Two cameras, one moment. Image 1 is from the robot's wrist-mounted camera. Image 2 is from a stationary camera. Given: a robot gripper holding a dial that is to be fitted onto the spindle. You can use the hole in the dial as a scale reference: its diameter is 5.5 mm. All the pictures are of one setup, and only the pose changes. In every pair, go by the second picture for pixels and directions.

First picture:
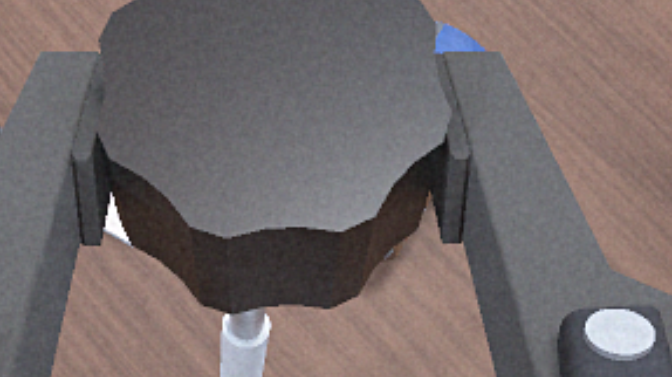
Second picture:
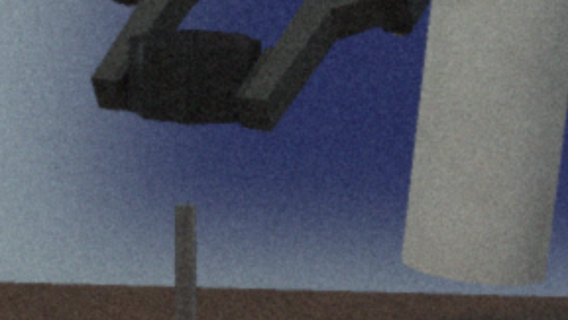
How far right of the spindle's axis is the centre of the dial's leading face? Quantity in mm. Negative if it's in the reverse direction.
+1.5

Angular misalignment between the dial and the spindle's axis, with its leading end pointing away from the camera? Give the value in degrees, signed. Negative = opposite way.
+3
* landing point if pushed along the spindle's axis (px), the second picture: (192, 200)

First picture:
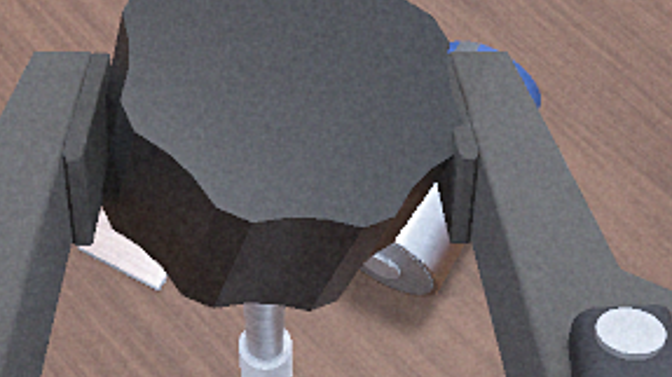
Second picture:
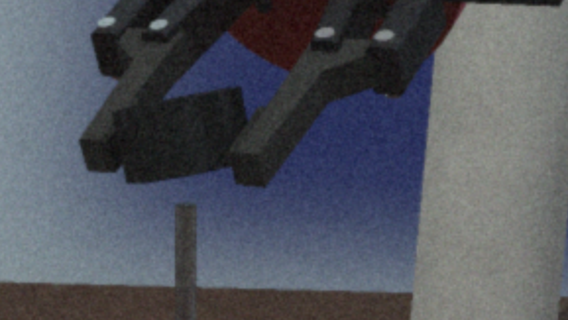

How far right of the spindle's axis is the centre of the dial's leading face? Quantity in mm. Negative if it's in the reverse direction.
+1.1

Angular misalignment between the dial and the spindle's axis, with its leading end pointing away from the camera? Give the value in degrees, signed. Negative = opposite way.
-6
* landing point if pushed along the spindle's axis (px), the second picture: (190, 203)

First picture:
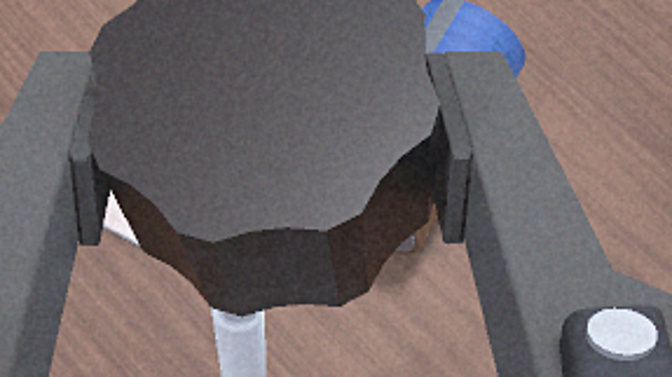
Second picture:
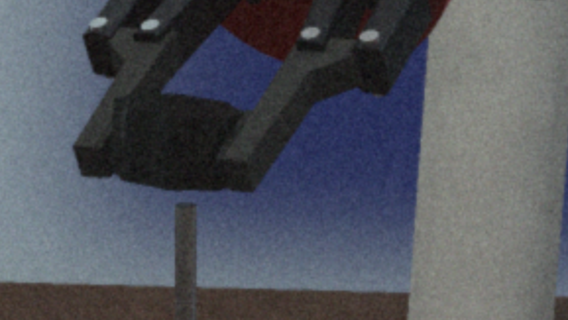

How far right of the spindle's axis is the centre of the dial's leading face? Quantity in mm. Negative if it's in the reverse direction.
-3.4

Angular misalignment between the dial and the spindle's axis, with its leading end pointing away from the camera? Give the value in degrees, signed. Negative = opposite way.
+2
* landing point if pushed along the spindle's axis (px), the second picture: (171, 199)

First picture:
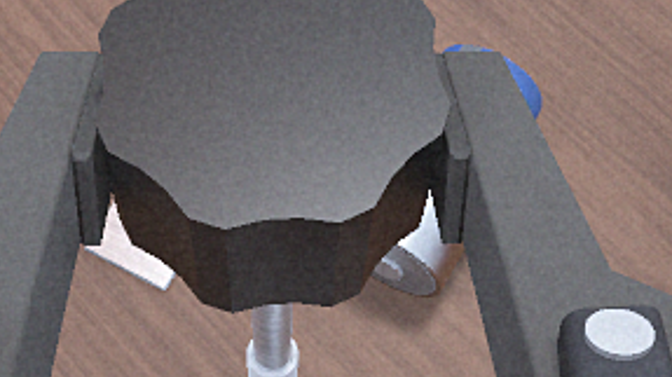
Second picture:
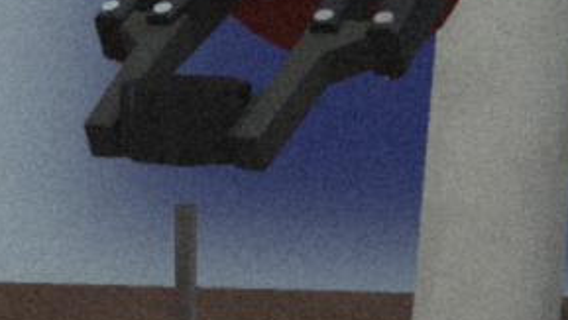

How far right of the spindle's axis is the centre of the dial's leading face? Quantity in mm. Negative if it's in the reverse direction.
0.0

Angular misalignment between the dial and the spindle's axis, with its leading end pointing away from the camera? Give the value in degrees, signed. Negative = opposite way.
0
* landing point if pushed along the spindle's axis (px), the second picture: (185, 203)

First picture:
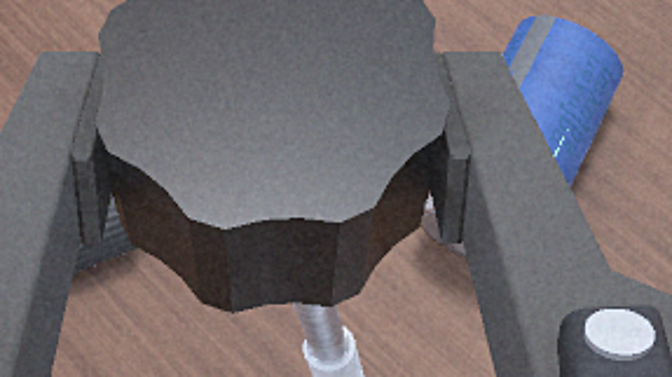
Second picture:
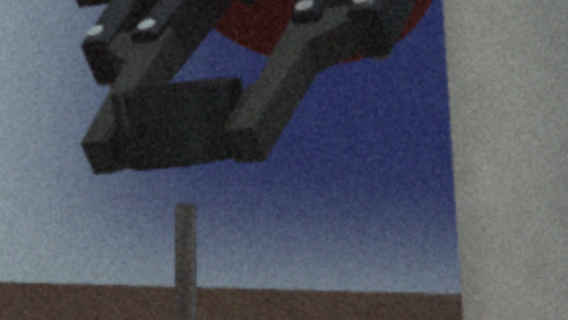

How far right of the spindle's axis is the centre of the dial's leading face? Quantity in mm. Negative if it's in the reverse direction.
+0.1

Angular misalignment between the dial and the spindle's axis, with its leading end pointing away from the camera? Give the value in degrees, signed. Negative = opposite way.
-3
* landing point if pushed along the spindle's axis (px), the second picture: (186, 203)

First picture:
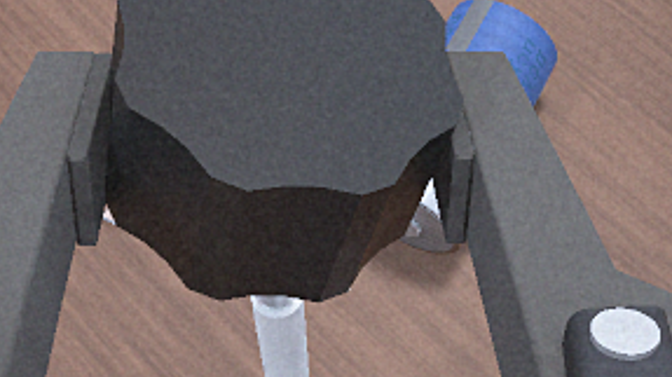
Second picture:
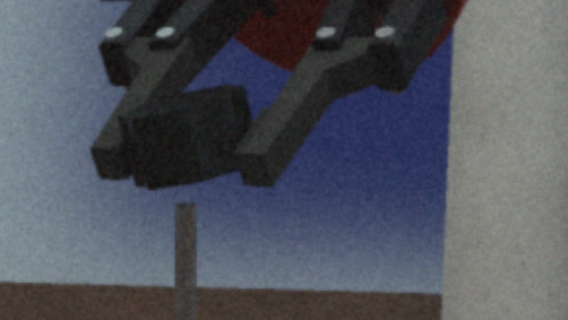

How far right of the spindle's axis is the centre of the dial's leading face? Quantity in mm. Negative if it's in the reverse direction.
+3.0

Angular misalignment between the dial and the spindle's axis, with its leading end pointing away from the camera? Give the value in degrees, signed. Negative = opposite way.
0
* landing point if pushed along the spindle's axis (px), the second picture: (198, 198)
